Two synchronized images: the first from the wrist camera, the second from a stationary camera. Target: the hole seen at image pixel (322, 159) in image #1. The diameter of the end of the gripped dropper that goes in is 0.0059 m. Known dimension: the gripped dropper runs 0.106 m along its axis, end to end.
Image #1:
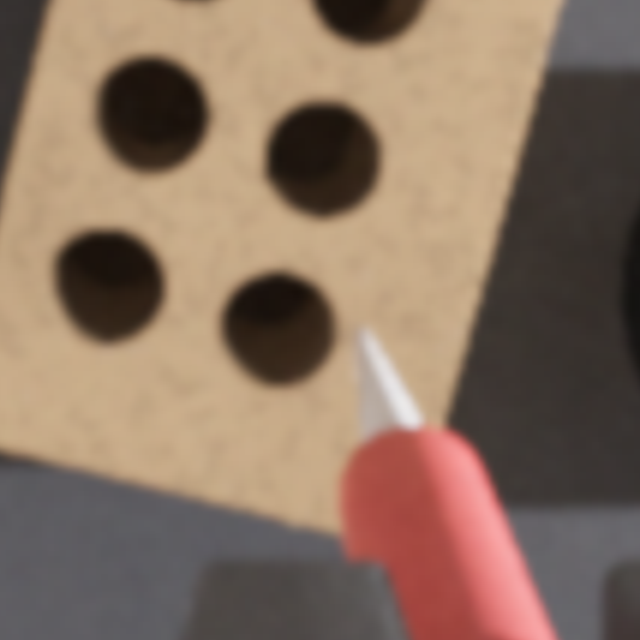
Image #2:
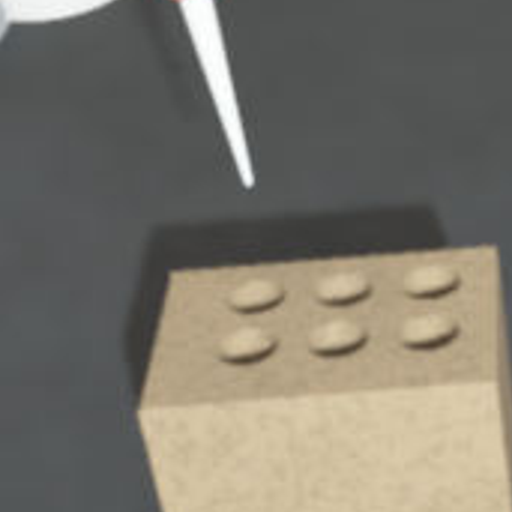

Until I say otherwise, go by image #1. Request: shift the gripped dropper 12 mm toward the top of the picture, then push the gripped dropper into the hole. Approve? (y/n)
No. Tilt the gripped dropper's rear end 4° toward the top of the picture, pivoting on its tip. Then make that move, and slide it straight in.
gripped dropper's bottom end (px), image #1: (361, 335)
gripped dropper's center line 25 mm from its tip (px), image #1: (386, 417)
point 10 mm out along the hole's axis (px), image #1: (329, 167)
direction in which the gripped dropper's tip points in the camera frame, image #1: [0.01, -0.20, 0.98]
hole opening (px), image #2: (337, 339)
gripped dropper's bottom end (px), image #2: (248, 182)
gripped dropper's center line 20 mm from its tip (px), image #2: (223, 93)
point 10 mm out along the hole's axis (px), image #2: (330, 300)
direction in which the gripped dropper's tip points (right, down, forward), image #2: [0.15, 0.78, 0.60]
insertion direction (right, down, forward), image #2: [0.08, 0.80, 0.59]
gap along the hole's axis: 42 mm
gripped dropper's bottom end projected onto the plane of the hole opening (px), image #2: (282, 354)
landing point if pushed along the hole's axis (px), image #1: (329, 269)
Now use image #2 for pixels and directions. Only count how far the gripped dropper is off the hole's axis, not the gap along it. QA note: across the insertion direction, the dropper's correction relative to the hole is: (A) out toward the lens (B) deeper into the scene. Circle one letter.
B
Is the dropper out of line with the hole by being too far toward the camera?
Yes
